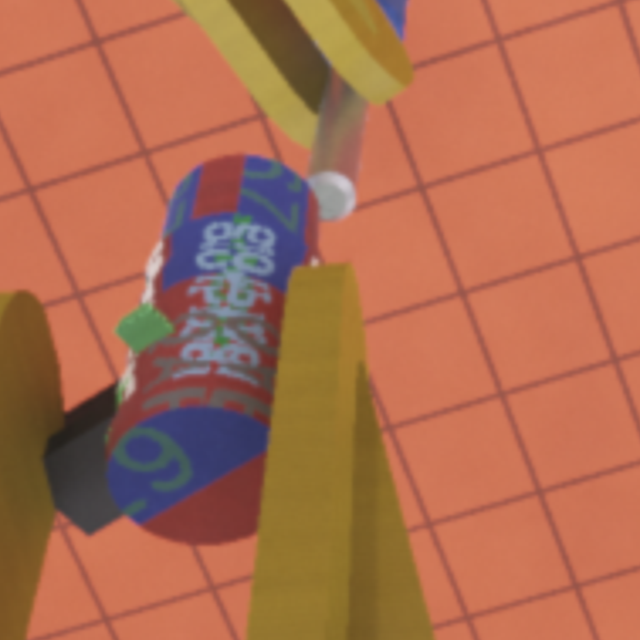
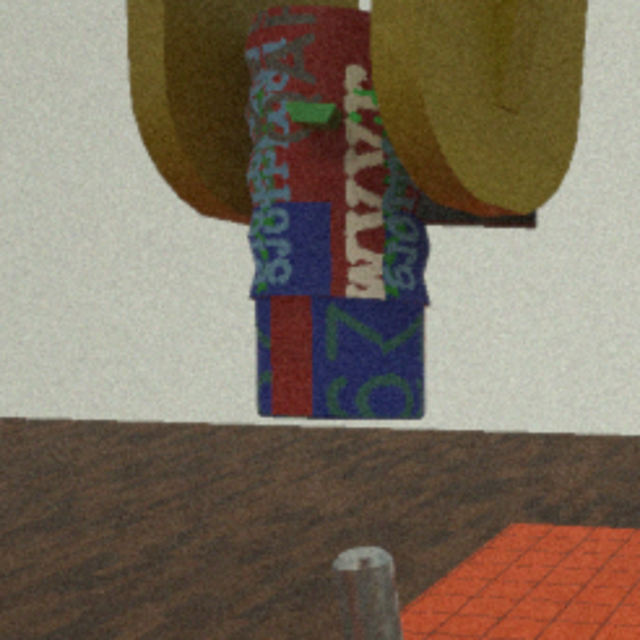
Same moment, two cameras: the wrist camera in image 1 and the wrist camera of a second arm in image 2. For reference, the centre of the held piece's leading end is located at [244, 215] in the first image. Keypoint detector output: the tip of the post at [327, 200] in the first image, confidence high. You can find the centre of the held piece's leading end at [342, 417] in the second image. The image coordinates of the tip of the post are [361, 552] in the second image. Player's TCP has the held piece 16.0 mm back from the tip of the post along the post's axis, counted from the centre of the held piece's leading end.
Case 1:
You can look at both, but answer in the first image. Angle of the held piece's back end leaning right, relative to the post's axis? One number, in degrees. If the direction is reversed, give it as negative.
4

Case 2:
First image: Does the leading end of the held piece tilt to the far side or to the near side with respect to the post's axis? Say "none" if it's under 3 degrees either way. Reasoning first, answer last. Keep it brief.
If it were straight, the held piece would be seen about 26° from end-on
It's seen about 36° from end-on
Its back end leans 36 - 26 = 10° to the far side, so its leading end points to the near side
Answer: near side

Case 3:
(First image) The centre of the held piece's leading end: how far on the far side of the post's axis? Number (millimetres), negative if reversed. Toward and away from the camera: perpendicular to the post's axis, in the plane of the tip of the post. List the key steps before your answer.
The first image: leading end at [244, 215], post at [327, 200]
The second image: leading end at [342, 417], post at [361, 552]
Let g be the gap along the axis, d the offset away from the first image's camera, and s the offset to the right in the first image
s ≈ -8.0 mm
In the first image it looks 2.7 mm out along the axis: 0.42 g + 0.91 d + 0.05 s = 2.7
In the second image it looks 12.9 mm out along the axis: 0.96 g + 0.13 d + 0.25 s = 12.9
Solving: g = 16.1 mm, d = -4.0 mm
Answer: -4.0

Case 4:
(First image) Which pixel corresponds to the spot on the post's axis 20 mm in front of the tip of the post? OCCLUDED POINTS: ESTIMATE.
[311, 285]

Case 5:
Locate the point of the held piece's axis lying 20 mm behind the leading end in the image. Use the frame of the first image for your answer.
[223, 350]

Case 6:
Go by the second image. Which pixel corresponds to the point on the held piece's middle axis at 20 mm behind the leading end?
[340, 200]

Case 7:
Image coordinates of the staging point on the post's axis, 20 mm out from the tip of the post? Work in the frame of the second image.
[332, 363]

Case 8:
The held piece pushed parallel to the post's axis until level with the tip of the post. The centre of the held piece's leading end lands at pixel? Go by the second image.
[366, 577]

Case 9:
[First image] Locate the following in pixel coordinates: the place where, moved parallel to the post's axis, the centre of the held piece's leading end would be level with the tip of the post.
[263, 153]
